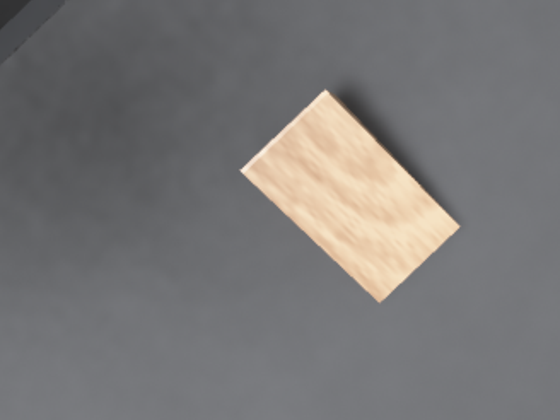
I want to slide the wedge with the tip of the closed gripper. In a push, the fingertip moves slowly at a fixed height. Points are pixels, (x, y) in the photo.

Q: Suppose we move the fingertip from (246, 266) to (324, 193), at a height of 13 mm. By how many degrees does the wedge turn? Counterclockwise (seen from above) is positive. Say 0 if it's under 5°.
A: 0
